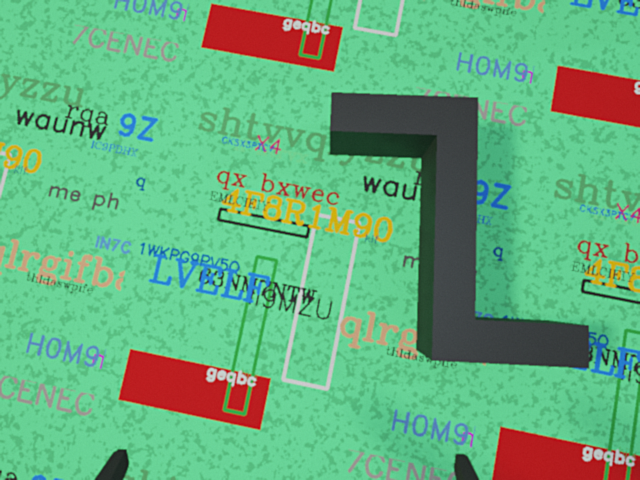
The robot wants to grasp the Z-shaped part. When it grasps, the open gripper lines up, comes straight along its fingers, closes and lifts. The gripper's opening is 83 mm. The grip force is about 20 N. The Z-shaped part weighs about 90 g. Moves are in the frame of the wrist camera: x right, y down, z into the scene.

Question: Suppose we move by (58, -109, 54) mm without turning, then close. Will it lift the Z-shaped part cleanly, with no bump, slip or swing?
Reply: No

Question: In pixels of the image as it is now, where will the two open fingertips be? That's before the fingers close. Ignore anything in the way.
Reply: (345, 94) and (575, 93)

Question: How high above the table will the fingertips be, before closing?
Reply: 47 mm

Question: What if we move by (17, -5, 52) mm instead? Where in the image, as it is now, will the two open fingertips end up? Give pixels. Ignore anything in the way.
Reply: (232, 380) and (463, 382)
